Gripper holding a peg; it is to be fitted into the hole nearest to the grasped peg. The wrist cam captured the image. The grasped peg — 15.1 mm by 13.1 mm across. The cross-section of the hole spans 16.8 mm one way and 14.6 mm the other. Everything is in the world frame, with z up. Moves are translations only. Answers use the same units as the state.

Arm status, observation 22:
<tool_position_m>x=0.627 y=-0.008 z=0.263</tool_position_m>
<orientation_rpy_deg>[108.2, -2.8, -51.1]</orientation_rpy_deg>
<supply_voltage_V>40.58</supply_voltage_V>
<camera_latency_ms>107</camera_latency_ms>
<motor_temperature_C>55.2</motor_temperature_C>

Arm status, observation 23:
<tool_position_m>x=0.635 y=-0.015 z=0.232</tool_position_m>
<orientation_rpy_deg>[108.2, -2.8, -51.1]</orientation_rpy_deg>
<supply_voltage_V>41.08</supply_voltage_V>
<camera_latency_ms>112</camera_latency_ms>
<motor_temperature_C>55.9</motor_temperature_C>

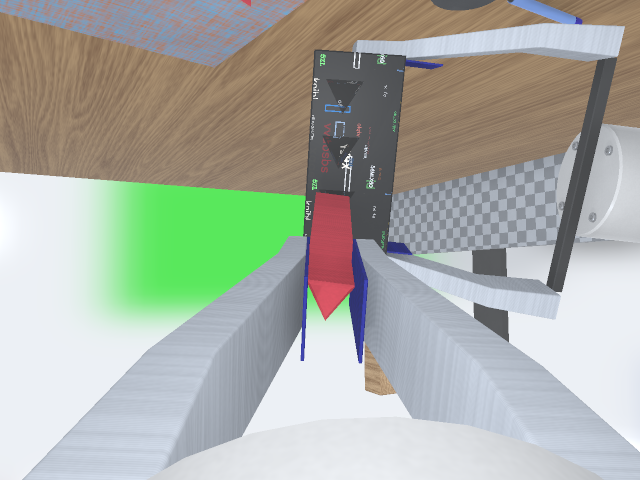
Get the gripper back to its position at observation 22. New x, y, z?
x=0.627 y=-0.008 z=0.263
